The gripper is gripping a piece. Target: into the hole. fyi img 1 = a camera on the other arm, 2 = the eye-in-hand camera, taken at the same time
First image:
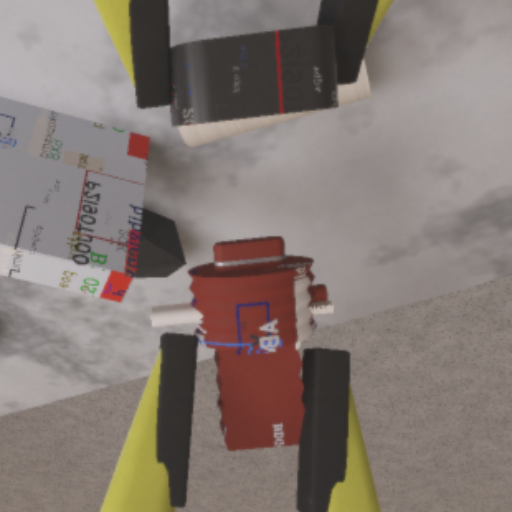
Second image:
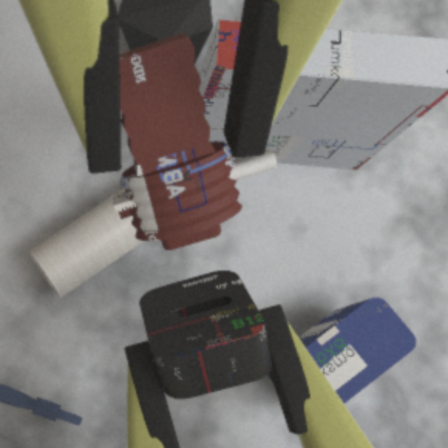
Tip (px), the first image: (248, 240)
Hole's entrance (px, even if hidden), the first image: (234, 118)
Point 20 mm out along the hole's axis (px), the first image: (241, 204)
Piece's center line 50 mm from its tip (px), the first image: (262, 437)
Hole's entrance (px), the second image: (204, 306)
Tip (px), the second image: (192, 240)
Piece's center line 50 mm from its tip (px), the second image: (147, 50)
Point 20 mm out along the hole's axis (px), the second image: (191, 251)
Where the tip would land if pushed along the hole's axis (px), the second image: (211, 320)
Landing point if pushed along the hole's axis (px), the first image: (239, 118)

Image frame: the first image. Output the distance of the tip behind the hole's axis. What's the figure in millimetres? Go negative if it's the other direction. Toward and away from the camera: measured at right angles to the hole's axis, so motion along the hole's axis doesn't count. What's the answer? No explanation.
-7.7

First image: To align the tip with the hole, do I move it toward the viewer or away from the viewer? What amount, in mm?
Away, 7.7 mm

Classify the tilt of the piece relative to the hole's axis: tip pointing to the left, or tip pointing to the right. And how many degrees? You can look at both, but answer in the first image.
0 degrees

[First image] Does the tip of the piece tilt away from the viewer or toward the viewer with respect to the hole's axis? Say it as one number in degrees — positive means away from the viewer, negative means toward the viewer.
-1

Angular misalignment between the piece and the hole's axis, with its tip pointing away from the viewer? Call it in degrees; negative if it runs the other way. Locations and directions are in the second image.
-1

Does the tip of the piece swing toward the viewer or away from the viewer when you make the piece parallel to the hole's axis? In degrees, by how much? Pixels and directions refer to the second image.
Away, 1 degree
